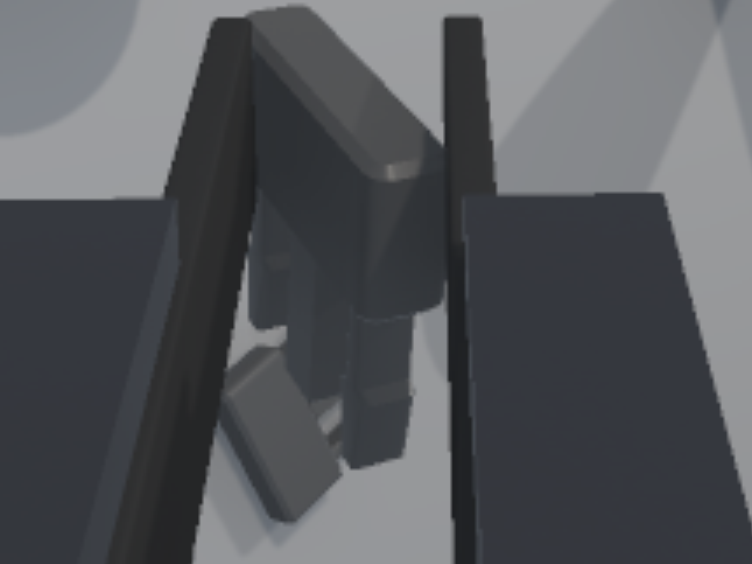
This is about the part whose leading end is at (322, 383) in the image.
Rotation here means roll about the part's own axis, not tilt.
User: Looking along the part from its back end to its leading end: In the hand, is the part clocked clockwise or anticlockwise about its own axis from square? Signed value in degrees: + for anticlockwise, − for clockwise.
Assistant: 27
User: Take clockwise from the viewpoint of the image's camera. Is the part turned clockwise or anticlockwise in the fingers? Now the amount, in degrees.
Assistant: 27° anticlockwise
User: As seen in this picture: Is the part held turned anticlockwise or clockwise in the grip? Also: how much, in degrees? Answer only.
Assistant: 27° anticlockwise
